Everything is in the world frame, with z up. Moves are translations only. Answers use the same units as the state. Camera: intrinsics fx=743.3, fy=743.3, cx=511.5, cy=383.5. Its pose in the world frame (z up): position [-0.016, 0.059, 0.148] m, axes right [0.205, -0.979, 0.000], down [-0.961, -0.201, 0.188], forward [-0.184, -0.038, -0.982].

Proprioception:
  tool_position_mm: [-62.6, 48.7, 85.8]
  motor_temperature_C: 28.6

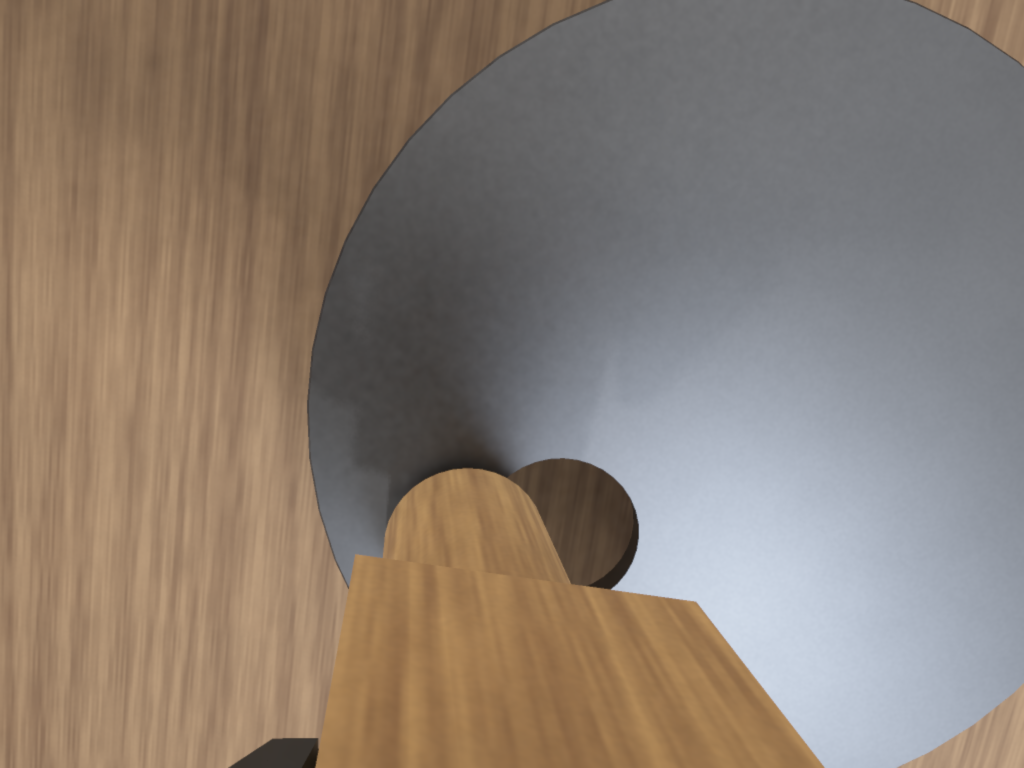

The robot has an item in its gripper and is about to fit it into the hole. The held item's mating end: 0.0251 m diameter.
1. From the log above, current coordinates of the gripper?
[-62.6, 48.7, 85.8]
